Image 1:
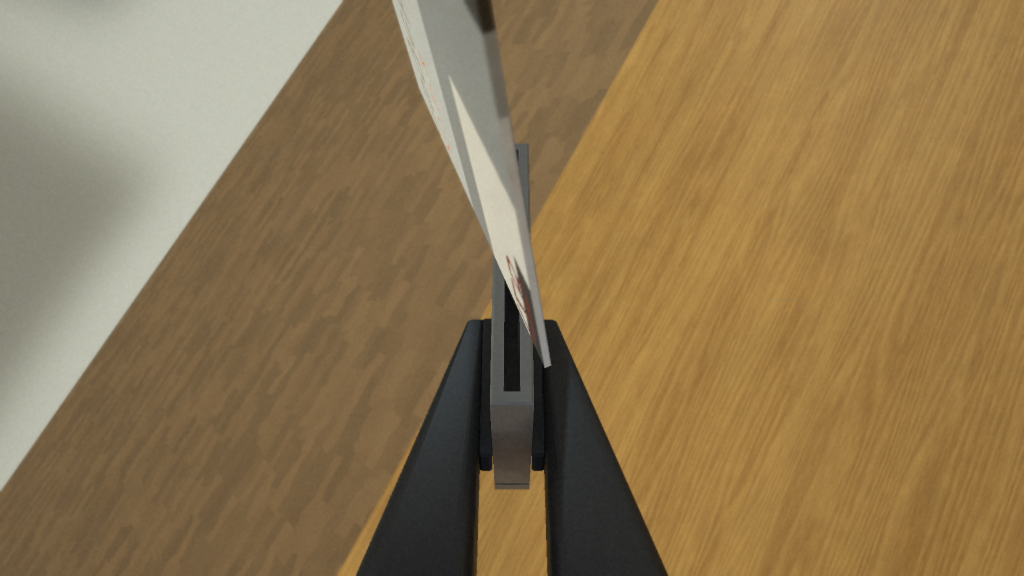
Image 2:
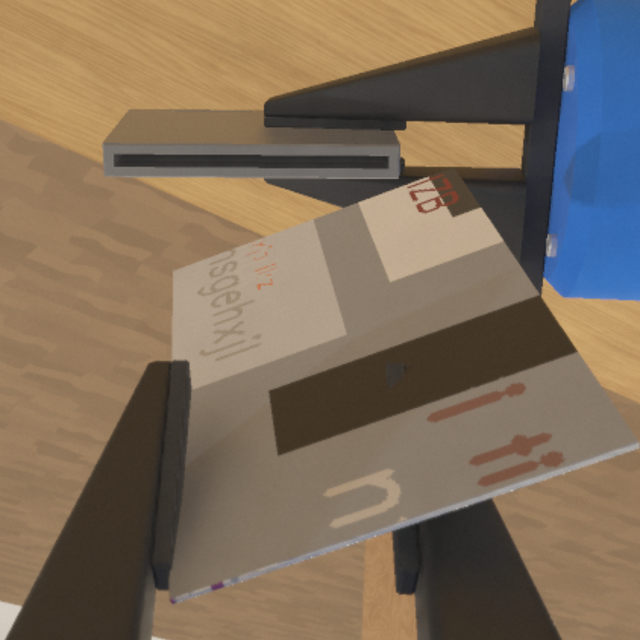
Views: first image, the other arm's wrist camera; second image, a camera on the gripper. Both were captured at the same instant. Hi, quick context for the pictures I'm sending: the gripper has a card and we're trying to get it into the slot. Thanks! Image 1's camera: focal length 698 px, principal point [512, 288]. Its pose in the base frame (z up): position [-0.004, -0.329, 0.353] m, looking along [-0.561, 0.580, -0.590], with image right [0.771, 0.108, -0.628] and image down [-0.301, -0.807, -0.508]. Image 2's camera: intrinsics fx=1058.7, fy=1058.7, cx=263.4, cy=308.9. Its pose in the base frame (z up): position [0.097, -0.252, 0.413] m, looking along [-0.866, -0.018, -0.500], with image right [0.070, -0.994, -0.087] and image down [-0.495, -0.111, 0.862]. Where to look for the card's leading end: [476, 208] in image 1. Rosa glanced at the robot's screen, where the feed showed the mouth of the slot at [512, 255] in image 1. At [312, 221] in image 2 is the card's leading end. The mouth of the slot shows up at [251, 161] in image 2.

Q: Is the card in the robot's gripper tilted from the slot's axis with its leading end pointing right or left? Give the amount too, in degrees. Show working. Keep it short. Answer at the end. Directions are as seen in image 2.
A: Leading end at [312, 221]
50 mm back along its center line: [352, 360]
If it were straight, that would be at [319, 322]
The difference has a component of 34.0 px right
At about 7.25 px/mm, that's 34.0 / 7.25 = 4.7 mm
Its tail end leans asin(4.7 / 50) = 5° that way, so its leading end points left
So: 5° left

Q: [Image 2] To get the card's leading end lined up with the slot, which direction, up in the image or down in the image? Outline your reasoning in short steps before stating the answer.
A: Leading end at [312, 221], slot at [251, 161]
Gap along the axis ≈ 25.8 mm
Pushed straight in, it lands at [309, 186]
Its miss has a component of 24.7 px down in the image
Scale that way ≈ 4.83 px/mm
Offset = 24.7 / 4.83 = 5.1 mm
So: up

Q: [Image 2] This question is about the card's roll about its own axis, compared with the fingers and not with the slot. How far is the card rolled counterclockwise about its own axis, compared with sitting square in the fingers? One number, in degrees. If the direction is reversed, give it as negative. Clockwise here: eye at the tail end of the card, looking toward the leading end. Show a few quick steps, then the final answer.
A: Across its leading end, its midline runs from [181, 270] to [446, 171]
Square in the fingers, that would run from [170, 225] to [451, 217]
So it's rolled about 20° counterclockwise
So: 20

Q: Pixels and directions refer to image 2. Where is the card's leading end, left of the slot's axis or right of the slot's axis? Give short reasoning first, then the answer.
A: Leading end at [312, 221], slot at [251, 161]
Gap along the axis ≈ 25.8 mm
Pushed straight in, it lands at [309, 186]
Its miss has a component of 58.8 px right
Scale that way ≈ 4.93 px/mm
Offset = 58.8 / 4.93 = 11.9 mm
So: right

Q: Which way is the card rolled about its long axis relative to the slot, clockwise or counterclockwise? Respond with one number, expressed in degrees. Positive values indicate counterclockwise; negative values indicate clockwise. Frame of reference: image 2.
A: 21

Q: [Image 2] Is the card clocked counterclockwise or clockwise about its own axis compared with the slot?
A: counterclockwise

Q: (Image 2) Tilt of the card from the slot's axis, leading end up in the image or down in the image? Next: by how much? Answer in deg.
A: 7° up

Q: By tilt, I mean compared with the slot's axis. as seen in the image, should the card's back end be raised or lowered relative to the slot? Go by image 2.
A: it should be raised.
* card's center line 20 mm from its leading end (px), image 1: [449, 107]
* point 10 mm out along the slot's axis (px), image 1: [512, 218]
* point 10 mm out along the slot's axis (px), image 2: [249, 173]
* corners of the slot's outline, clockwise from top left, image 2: [113, 154], [389, 155], [388, 168], [114, 166]
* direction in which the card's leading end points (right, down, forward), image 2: [-0.07, -0.46, 0.88]
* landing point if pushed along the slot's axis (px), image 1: [482, 309]
